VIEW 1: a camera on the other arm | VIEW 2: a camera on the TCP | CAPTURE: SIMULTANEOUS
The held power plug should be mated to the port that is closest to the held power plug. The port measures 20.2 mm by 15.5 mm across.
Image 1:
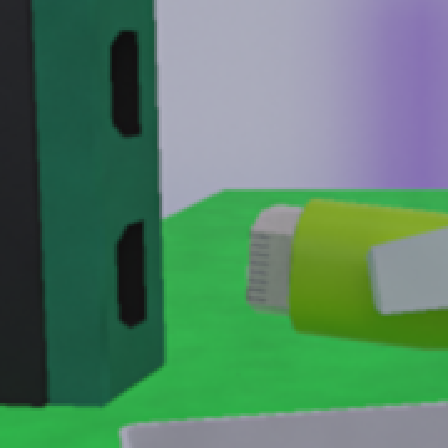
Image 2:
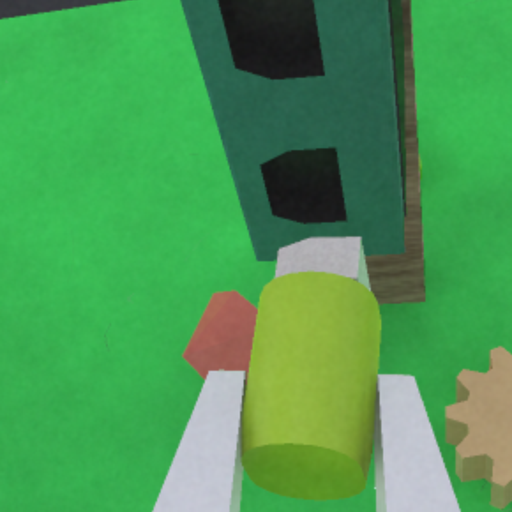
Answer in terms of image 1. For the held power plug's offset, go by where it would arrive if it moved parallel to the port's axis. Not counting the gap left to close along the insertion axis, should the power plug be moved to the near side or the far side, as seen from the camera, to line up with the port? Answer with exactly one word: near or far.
near
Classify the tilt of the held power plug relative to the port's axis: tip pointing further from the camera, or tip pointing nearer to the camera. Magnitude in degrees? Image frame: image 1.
3 degrees further
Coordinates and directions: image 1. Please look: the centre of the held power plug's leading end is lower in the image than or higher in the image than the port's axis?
higher
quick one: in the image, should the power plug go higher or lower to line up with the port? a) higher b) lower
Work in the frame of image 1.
b
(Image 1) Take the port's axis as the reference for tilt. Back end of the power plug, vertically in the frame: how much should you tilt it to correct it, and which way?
5°, up
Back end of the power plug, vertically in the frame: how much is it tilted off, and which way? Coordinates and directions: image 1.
5°, down
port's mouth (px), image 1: [131, 275]
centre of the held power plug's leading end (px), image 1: [260, 260]
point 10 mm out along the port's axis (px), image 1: [181, 277]
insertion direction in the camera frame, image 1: [-0.98, -0.02, 0.22]
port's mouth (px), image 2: [303, 188]
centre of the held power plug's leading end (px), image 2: [326, 269]
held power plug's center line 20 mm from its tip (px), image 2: [316, 365]
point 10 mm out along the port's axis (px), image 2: [301, 225]
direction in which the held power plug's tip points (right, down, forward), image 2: [0.09, -0.88, 0.47]
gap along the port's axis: 24.2 mm
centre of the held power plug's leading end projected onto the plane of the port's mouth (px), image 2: [331, 176]
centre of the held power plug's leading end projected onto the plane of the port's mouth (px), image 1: [142, 257]
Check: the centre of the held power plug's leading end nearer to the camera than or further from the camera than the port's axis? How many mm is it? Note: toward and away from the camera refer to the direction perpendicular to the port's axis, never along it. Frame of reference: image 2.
3.7 mm nearer
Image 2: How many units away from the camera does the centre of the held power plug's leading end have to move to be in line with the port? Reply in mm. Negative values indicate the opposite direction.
3.7
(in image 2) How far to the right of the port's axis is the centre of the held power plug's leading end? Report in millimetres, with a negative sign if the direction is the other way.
5.3
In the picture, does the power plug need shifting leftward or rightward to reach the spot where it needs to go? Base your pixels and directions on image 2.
It needs shifting leftward.
